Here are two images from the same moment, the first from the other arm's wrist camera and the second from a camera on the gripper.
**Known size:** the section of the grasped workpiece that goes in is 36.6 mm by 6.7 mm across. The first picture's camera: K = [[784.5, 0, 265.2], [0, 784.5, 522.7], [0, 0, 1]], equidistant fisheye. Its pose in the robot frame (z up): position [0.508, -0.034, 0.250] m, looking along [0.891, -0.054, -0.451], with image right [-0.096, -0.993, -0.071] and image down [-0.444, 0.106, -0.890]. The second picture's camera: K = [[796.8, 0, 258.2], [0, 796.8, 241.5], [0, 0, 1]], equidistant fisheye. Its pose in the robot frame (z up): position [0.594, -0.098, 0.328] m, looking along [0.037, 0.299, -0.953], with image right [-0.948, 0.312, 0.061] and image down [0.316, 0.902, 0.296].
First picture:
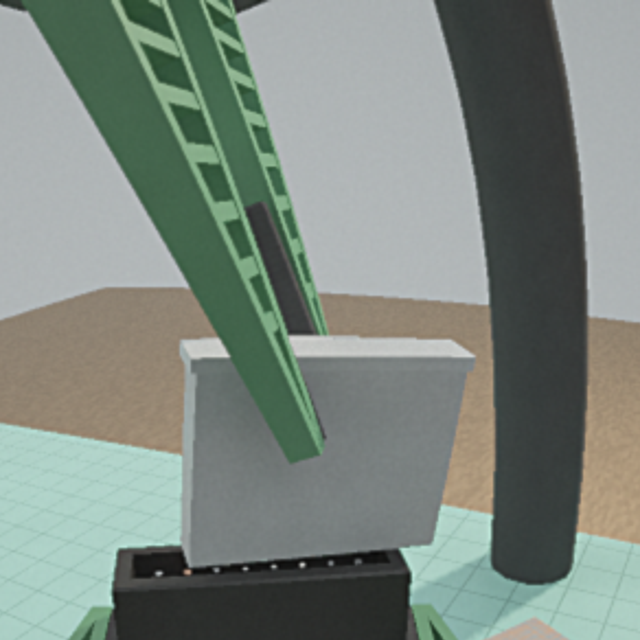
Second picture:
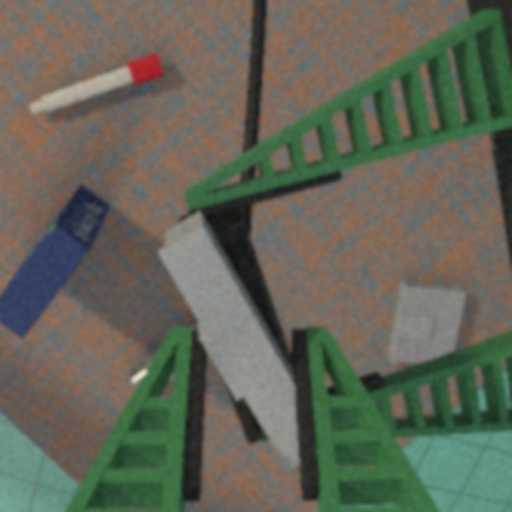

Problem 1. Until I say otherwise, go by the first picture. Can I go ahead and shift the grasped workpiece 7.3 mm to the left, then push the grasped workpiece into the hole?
Not yet. Swing the grasped workpiece's back end 5 degrees to the left and 4 degrees away from the viewer, pivoting on its leading end. Twist it 10 degrees clockwise, as seen from its back end. Then make that move, and push it straight in.
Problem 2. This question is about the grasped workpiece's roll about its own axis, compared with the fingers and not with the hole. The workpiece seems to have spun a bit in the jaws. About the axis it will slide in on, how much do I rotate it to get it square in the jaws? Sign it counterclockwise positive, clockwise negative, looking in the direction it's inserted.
-29°
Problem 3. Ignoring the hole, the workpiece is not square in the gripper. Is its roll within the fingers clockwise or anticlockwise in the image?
Anticlockwise
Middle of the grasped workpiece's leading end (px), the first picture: [309, 544]
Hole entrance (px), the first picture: [259, 558]
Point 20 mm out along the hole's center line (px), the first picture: [256, 428]
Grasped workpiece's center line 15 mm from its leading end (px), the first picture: [321, 450]
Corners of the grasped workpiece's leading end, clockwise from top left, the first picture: [180, 542], [413, 523], [432, 546], [189, 568]
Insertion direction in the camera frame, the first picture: [0.02, 0.89, 0.45]
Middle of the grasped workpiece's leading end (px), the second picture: [234, 308]
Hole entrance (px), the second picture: [244, 340]
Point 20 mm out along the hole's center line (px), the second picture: [247, 385]
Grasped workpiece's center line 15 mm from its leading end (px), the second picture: [240, 329]
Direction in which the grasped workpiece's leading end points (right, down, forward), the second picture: [-0.09, -0.14, 0.99]
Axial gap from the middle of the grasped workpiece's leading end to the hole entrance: 2.1 mm
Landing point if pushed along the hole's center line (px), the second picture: [234, 304]
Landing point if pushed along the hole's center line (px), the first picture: [309, 557]
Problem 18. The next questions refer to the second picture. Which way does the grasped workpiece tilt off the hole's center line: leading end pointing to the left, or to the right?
Left
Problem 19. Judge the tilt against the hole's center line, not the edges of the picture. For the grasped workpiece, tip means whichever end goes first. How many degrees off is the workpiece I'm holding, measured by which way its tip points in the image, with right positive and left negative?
-3°
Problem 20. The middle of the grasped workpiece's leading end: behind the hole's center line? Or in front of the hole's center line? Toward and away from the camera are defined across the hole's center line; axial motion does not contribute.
In front
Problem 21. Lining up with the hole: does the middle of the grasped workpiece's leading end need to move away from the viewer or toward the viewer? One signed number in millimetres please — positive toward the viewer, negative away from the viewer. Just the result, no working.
-7.2
